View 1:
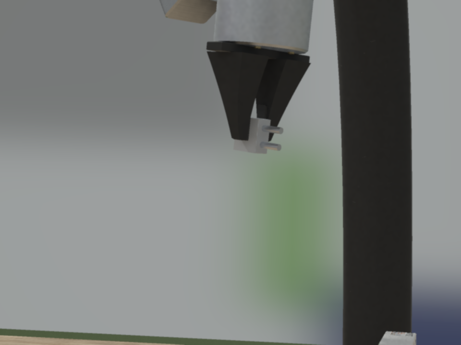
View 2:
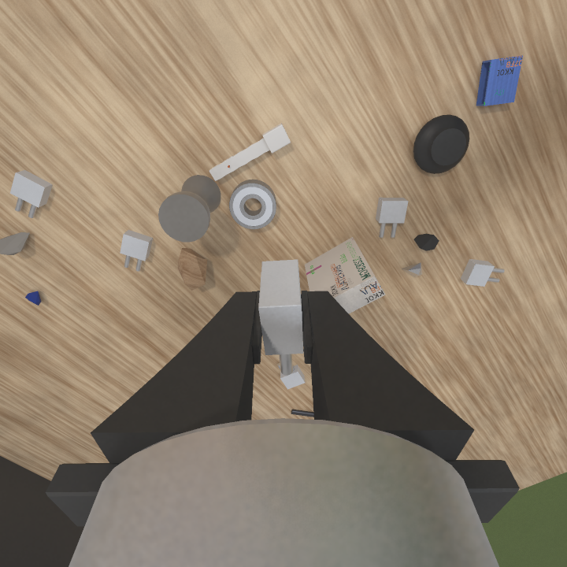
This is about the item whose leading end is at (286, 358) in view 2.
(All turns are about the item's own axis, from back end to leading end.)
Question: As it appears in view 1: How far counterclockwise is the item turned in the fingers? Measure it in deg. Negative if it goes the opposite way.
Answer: 0
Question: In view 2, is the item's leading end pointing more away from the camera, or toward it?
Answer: Away
